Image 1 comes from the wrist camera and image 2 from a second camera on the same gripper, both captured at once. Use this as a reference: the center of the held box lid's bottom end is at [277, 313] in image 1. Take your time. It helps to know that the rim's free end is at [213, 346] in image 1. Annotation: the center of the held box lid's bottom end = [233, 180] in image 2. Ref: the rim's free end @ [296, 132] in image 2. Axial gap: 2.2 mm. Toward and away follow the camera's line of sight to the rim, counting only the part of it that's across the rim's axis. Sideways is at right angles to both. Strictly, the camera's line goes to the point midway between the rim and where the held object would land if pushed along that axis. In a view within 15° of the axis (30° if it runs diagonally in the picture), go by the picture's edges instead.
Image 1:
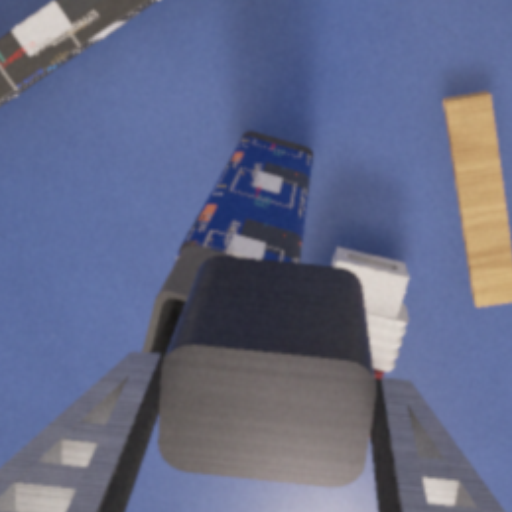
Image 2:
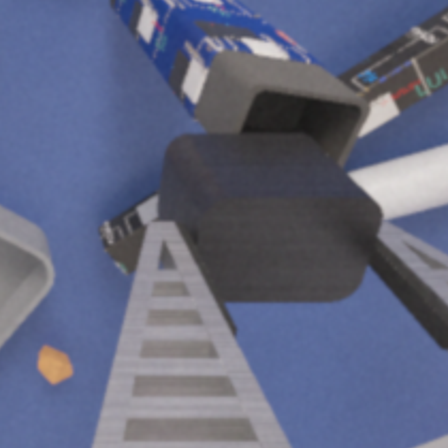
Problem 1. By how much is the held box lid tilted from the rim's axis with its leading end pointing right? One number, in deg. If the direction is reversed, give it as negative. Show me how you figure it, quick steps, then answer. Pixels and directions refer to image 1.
Leading end at [277, 313]
20 mm back along its center line: [269, 382]
If it were straight, that would be at [265, 378]
The difference has a component of 4.2 px right
At about 6.12 px/mm, that's 4.2 / 6.12 = 0.7 mm
Its tail end leans asin(0.7 / 20) = 2° that way, so its leading end points left
Final answer: -2

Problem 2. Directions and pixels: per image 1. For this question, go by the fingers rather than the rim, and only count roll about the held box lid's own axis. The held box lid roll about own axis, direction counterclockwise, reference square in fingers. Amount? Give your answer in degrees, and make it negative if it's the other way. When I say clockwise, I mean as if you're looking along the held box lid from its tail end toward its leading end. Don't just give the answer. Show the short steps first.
Across its leading end, its midline runs from [195, 304] to [358, 321]
Square in the fingers, that would run from [195, 304] to [358, 321]
So it's rolled about 0°
Final answer: 0

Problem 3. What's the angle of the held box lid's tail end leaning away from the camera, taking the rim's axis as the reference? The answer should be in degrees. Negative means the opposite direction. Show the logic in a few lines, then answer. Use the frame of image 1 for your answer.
Leading end at [277, 313]
20 mm back along its center line: [269, 382]
If it were straight, that would be at [265, 378]
The difference has a component of 2.8 px away from the camera
At about 5.38 px/mm, that's 2.8 / 5.38 = 0.5 mm
Its tail end leans asin(0.5 / 20) = 1° that way, so its leading end points towards the camera
Final answer: 1

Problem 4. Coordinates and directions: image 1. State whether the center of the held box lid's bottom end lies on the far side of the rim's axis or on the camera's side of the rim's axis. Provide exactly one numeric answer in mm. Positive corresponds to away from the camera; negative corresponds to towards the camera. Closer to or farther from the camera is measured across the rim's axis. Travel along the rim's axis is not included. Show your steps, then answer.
Image 1: leading end at [277, 313], rim at [213, 346]
Image 2: leading end at [233, 180], rim at [296, 132]
Let g be the gap along the axis, d the offset away from image 1's camera, and s the offset to the right in image 1
s ≈ 10.6 mm
In image 1 it looks -9.2 mm out along the axis: 0.57 g + 0.82 d - 0.06 s = -9.2
In image 2 it looks -0.6 mm out along the axis: 0.59 g - 0.44 d - 0.68 s = -0.6
Solving: g = 2.2 mm, d = -12.0 mm
Final answer: -12.0

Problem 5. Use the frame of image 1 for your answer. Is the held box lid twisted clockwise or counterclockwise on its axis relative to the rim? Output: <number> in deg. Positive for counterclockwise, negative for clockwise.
10
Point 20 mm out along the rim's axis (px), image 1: [191, 414]
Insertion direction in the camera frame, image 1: [0.06, -0.21, 0.98]
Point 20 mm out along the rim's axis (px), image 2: [341, 177]
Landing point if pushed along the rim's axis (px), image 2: [230, 175]
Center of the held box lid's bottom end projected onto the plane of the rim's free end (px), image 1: [278, 307]

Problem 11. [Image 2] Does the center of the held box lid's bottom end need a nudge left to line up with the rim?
No
